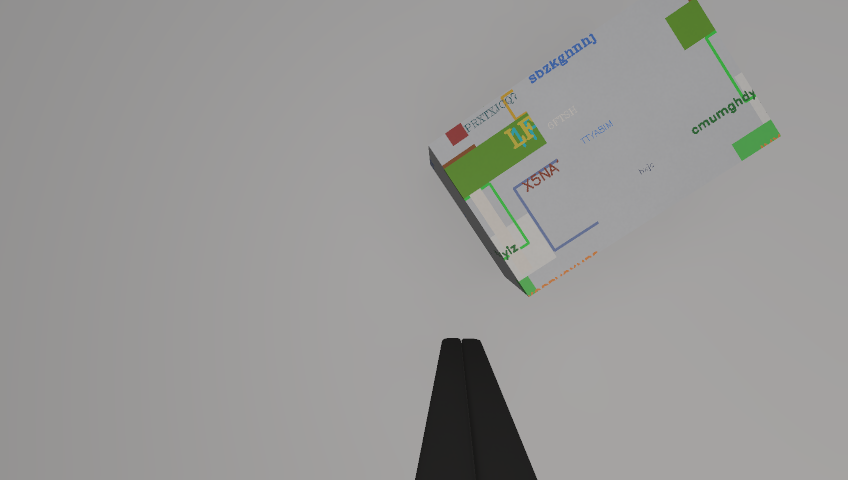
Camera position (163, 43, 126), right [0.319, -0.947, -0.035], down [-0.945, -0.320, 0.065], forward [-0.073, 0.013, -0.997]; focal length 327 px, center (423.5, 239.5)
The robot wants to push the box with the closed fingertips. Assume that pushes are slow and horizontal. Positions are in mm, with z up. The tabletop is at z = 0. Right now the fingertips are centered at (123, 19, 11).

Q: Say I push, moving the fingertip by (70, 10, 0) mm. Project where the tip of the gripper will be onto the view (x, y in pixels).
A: (499, 146)

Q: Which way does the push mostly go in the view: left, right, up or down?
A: up

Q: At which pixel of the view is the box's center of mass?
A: (575, 152)

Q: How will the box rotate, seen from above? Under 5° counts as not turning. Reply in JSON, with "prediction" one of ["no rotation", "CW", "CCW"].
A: {"prediction": "CW"}

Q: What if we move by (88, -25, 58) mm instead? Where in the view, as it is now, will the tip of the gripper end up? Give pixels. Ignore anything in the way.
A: (817, 31)

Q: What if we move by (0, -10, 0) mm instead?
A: (486, 354)
